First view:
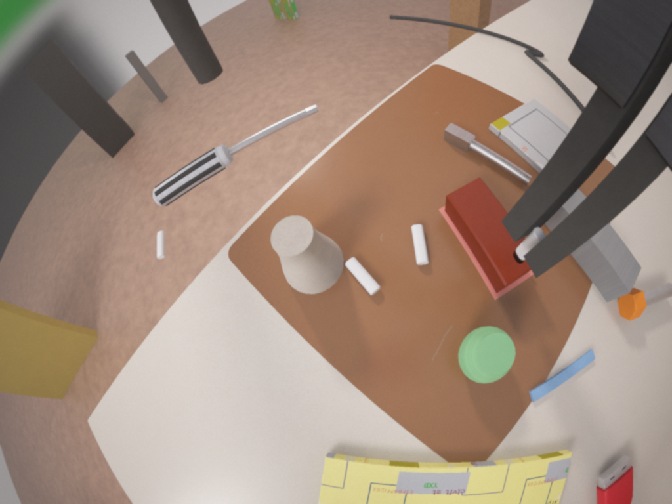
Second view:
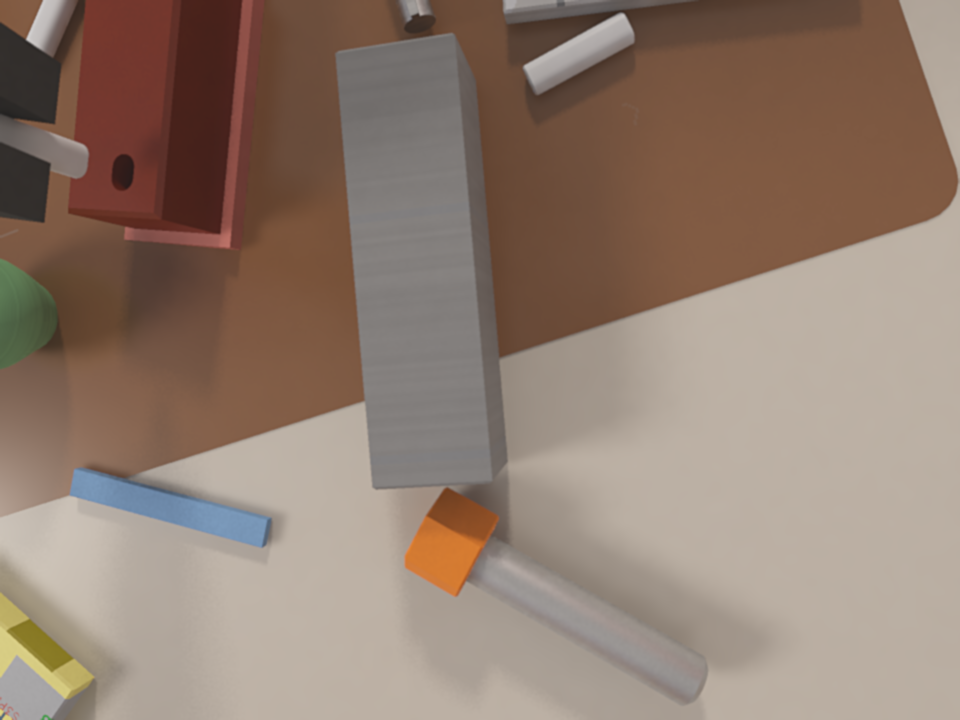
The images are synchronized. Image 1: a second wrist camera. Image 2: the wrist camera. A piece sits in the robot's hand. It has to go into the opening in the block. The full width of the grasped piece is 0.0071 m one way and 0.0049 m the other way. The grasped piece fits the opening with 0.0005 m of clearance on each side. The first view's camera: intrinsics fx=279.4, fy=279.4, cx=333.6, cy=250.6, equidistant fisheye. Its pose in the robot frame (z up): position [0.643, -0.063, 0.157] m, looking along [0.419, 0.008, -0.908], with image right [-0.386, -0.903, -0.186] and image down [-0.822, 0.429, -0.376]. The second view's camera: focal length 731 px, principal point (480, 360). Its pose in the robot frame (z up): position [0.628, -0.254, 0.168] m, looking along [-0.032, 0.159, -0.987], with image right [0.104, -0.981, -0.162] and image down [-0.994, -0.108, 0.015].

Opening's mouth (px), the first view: (518, 256)
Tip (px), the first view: (521, 253)
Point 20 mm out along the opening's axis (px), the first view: (531, 244)
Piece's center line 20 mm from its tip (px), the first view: (536, 238)
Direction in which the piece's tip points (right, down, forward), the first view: [0.26, 0.34, 0.90]
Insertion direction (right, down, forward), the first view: [0.31, 0.31, 0.90]
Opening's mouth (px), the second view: (122, 172)
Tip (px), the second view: (79, 161)
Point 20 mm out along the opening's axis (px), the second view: (42, 146)
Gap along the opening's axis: 9.4 mm
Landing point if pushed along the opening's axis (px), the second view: (114, 172)
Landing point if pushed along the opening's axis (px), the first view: (516, 258)

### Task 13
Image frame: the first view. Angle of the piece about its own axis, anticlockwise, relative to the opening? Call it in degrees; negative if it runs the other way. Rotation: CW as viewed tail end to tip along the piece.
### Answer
-1

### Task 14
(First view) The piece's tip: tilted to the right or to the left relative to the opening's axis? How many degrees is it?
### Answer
Left, 3 degrees

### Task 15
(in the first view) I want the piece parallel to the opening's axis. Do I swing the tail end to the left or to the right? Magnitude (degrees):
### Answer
Left, 3 degrees

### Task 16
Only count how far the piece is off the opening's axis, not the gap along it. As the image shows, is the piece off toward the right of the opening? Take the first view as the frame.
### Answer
No

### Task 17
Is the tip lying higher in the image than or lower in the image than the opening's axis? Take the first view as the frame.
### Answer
Lower

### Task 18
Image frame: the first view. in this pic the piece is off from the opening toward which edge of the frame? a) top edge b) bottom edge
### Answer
b

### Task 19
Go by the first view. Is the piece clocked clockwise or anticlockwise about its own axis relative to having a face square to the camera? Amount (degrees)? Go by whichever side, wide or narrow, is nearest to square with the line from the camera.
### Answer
Clockwise, 11 degrees

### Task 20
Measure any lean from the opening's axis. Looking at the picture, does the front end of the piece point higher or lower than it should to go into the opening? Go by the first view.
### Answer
lower

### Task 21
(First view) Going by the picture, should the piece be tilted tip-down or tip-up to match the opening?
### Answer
tip-up

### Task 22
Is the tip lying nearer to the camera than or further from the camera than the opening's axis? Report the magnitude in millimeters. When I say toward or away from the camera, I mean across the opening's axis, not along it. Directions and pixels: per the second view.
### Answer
Further, 2.1 mm

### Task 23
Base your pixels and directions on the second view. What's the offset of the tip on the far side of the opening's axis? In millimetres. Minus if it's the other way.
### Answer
2.1

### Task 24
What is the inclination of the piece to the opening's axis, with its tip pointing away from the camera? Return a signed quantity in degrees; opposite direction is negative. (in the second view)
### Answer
3

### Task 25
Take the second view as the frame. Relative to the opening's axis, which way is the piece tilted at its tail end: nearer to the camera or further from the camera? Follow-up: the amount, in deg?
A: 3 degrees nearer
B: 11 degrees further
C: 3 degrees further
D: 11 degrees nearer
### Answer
A
